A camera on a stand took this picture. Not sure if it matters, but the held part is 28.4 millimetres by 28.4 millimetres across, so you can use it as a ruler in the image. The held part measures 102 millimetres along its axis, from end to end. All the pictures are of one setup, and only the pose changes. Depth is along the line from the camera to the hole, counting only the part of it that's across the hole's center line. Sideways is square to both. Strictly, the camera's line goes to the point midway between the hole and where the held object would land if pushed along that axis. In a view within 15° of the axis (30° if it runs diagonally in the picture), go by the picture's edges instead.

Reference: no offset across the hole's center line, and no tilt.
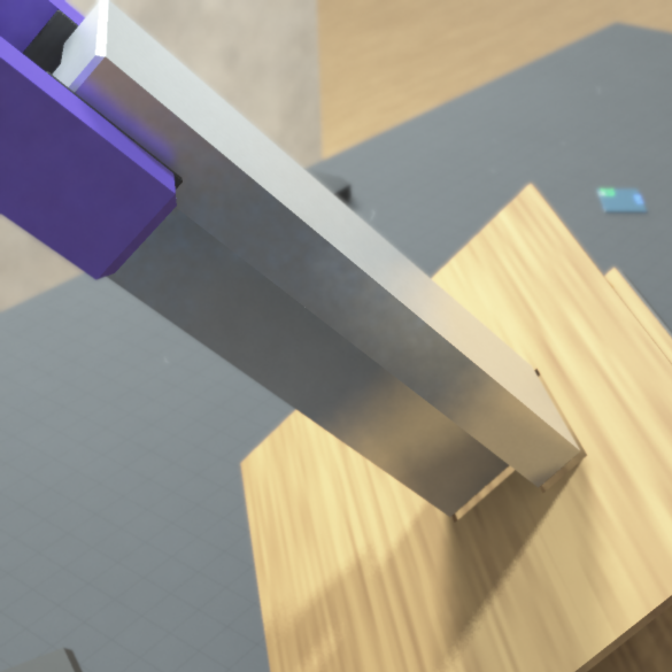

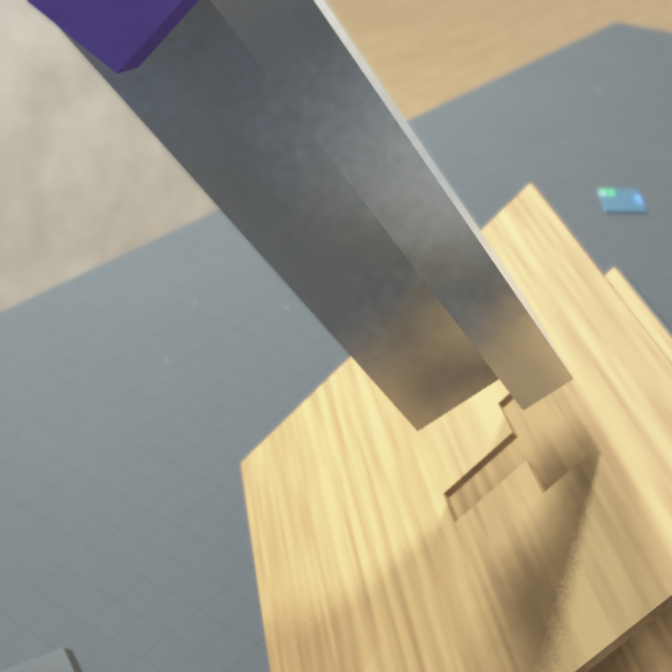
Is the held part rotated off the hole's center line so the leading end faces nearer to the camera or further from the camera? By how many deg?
8° further
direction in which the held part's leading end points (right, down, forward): [0.50, 0.58, 0.64]
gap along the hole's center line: 17.0 mm

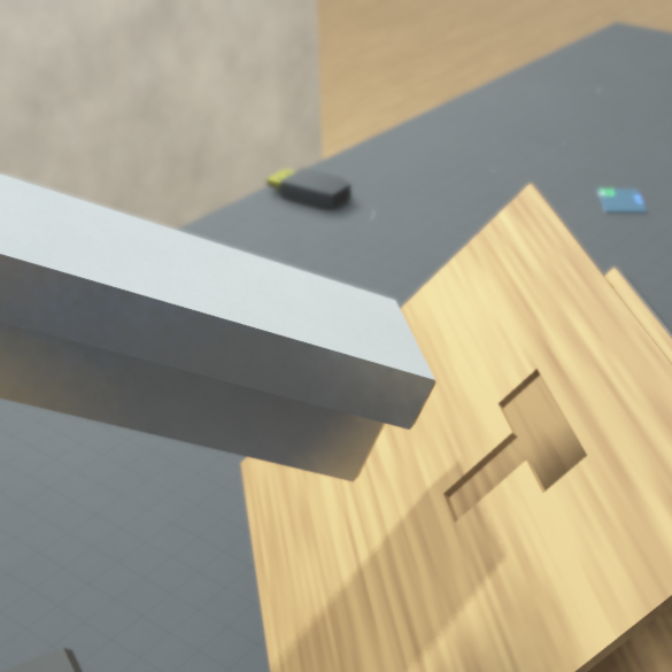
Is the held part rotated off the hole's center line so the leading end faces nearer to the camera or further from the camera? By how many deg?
6° nearer
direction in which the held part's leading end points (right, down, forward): [0.88, 0.24, 0.42]
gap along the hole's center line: 27.0 mm

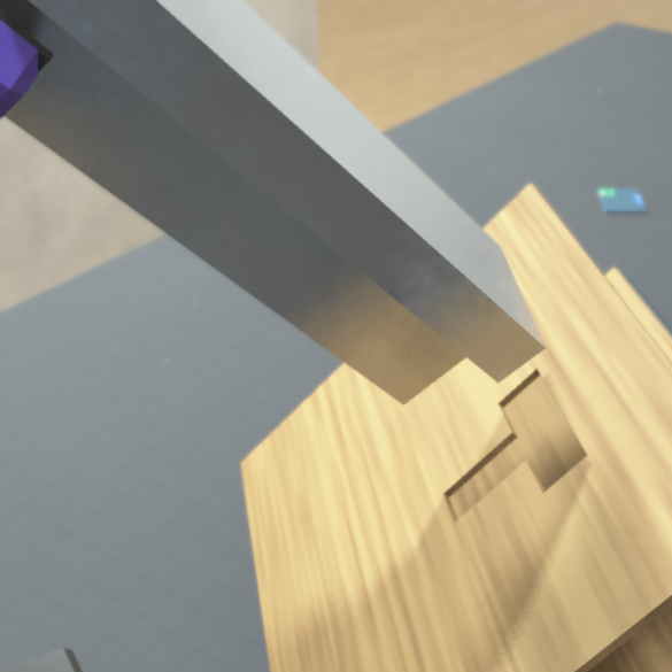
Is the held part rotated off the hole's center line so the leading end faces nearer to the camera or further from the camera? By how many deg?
7° further
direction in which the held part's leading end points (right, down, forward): [0.63, 0.45, 0.63]
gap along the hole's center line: 23.3 mm
